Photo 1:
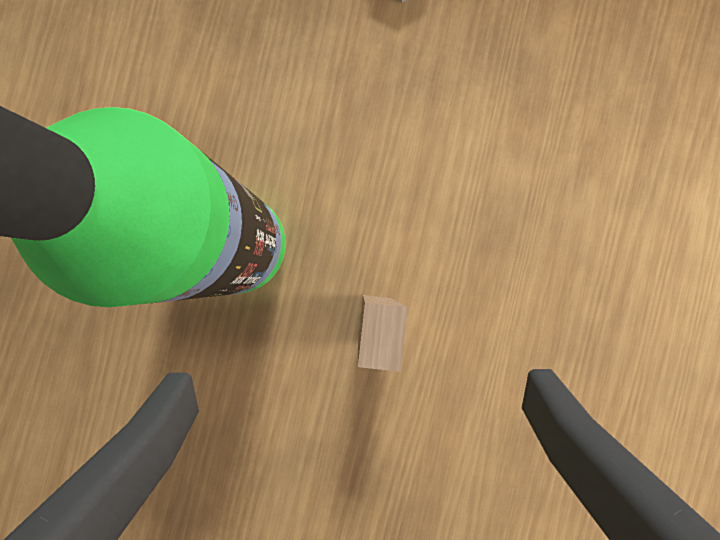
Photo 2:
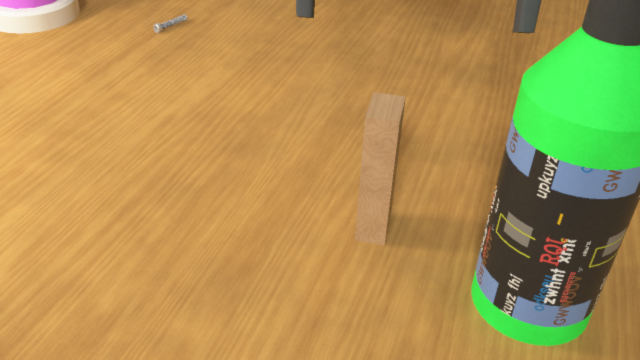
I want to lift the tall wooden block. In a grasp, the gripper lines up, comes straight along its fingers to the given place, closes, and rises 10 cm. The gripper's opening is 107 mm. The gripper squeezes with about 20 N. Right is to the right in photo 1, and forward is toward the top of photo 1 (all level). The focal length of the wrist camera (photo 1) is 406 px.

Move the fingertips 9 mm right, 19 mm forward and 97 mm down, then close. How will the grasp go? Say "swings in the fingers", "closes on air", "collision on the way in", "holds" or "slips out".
holds

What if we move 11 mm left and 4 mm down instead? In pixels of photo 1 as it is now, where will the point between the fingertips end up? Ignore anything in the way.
[327, 389]

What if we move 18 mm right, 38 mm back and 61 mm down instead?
[398, 438]

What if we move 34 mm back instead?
[360, 497]

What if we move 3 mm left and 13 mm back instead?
[349, 434]

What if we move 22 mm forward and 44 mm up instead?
[360, 348]

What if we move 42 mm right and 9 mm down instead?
[482, 385]

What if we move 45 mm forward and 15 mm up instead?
[360, 250]
